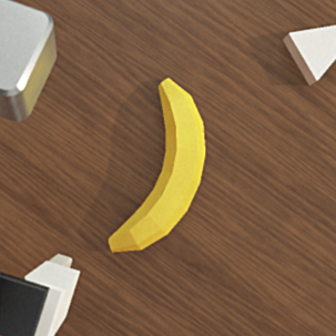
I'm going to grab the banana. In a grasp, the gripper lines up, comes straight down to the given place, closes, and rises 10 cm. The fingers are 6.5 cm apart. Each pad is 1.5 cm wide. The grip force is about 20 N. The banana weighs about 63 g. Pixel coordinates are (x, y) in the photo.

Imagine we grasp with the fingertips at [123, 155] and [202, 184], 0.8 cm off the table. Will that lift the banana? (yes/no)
yes
